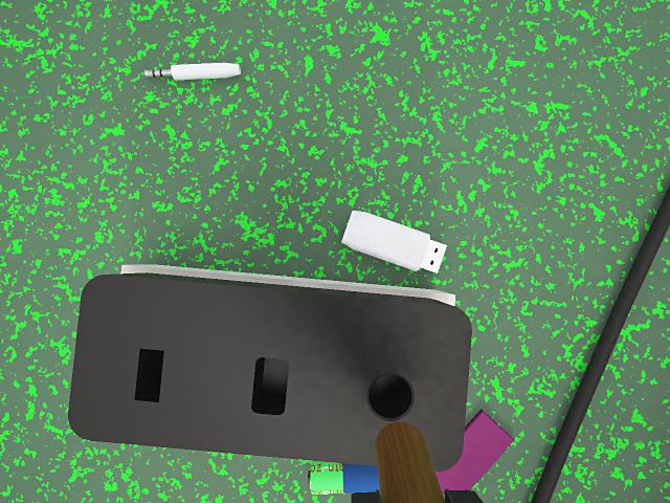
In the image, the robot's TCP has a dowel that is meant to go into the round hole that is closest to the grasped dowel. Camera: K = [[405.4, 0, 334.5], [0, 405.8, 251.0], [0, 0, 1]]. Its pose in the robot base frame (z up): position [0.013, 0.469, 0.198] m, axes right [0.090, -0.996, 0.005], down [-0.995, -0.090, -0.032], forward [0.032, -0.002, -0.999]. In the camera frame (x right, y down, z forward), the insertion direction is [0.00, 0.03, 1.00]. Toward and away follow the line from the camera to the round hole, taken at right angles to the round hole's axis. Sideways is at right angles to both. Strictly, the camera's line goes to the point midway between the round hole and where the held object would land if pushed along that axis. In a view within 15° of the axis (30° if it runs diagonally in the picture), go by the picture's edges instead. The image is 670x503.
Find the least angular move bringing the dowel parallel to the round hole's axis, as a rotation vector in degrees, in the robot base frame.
[2, 6, 0]
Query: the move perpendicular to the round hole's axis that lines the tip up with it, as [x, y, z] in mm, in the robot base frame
[6.1, 0.1, 0.0]
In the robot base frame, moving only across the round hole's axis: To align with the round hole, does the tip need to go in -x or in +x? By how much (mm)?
+x, 6 mm
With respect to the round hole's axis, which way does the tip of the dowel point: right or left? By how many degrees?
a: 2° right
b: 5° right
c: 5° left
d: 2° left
b
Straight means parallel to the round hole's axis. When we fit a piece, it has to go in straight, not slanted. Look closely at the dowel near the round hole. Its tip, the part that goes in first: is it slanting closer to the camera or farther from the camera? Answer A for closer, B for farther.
A
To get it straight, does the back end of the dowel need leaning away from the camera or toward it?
Toward the camera
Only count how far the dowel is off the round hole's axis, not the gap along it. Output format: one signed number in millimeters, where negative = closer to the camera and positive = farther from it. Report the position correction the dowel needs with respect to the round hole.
-5
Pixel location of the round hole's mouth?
(390, 397)
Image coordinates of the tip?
(399, 442)
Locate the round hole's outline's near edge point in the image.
(382, 376)
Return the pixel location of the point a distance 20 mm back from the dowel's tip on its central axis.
(409, 488)
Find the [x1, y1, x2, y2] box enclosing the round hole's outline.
[369, 375, 412, 419]
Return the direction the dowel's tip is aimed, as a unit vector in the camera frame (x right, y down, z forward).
[0.04, -0.07, 1.00]
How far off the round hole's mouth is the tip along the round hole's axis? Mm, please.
20 mm
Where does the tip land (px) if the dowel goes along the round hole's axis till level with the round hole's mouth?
(389, 415)
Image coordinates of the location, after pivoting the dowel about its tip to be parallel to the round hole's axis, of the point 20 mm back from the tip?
(413, 480)
